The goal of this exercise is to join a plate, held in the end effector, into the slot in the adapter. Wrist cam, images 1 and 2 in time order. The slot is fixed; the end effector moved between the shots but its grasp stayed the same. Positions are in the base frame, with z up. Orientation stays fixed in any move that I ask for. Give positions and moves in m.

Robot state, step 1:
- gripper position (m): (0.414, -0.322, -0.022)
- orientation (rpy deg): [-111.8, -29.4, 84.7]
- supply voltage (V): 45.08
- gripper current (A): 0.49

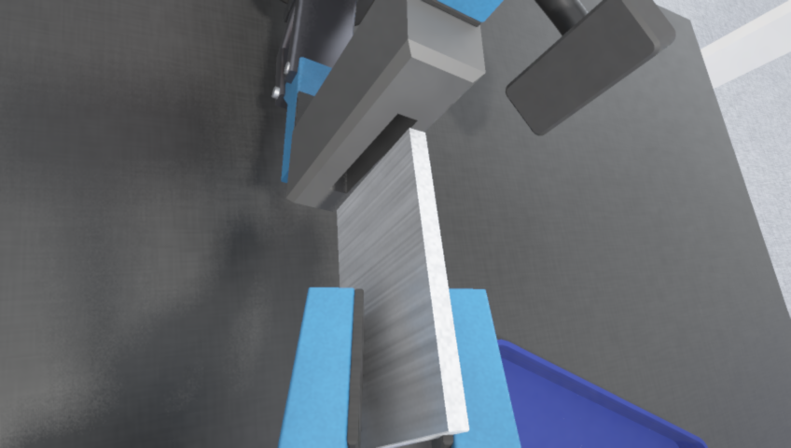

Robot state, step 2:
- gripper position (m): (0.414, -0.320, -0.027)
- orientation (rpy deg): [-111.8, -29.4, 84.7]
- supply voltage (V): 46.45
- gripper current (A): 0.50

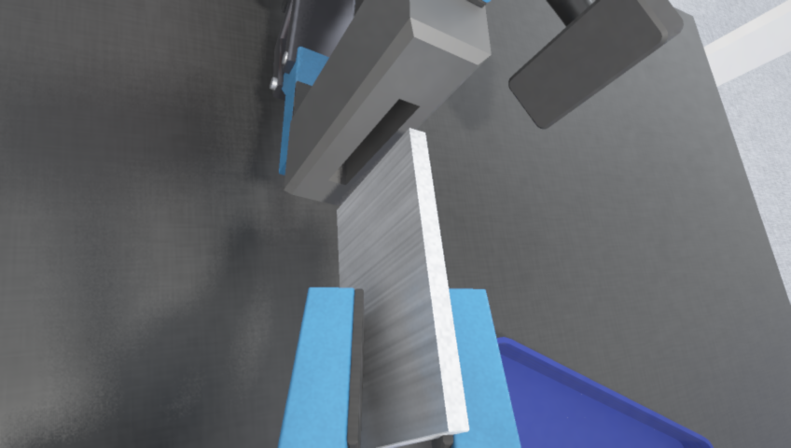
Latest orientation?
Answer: [-111.8, -29.4, 84.7]
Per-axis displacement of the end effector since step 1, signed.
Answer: (0.000, 0.002, -0.005)
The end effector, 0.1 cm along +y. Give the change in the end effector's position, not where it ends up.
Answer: (0.000, 0.001, 0.000)
